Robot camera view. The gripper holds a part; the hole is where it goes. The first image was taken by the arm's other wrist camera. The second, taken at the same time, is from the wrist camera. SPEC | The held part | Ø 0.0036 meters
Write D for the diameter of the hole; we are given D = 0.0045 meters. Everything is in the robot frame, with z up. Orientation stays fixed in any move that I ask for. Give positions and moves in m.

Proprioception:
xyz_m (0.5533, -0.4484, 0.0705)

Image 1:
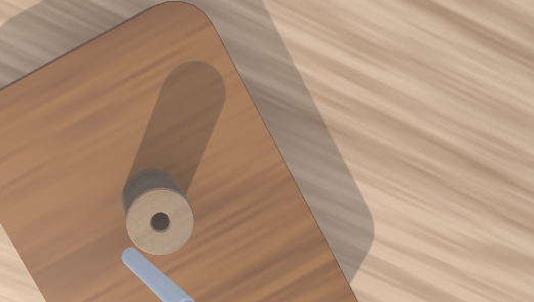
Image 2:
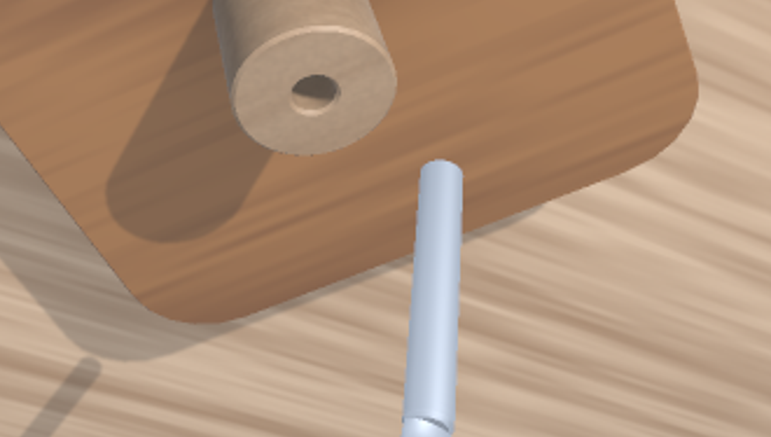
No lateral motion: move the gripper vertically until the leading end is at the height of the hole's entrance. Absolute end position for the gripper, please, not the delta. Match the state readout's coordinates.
(0.5533, -0.4484, 0.0576)
